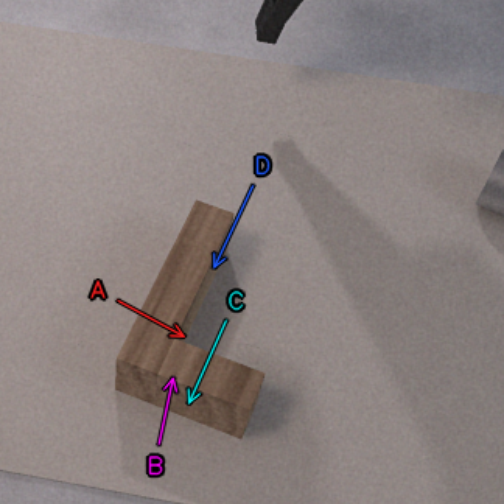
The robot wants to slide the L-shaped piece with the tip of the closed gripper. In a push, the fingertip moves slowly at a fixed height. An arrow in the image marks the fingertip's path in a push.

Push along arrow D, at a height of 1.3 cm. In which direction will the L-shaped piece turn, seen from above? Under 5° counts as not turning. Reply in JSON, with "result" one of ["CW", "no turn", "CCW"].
{"result": "no turn"}
